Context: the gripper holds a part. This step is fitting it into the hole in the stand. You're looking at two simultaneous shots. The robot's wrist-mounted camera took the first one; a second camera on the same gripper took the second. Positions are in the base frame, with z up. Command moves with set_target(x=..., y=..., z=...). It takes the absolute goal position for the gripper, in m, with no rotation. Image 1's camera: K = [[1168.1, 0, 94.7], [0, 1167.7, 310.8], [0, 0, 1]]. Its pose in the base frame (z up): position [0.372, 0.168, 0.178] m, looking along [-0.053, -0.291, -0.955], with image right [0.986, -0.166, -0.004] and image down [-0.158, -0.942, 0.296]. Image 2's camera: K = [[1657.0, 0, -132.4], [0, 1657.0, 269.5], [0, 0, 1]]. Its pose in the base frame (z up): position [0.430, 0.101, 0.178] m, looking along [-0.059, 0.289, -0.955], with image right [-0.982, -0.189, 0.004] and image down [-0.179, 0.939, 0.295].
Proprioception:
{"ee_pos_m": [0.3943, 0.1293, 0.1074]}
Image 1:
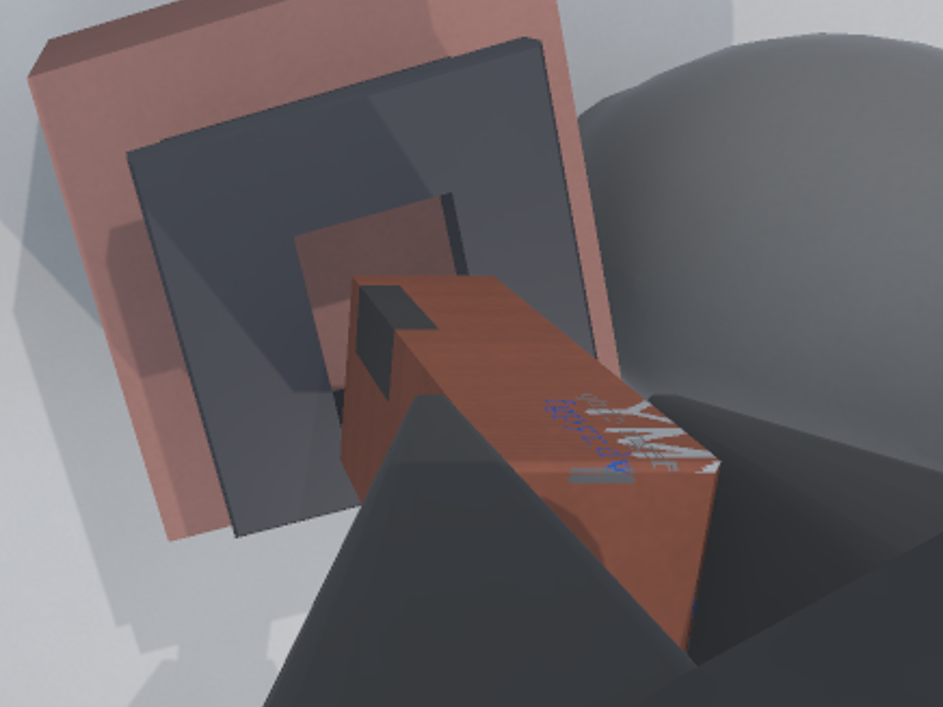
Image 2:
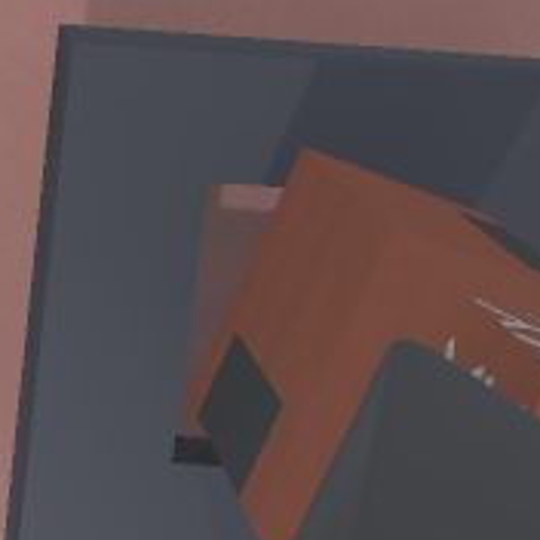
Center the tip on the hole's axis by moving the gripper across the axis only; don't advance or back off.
set_target(x=0.3941, y=0.1330, z=0.1074)
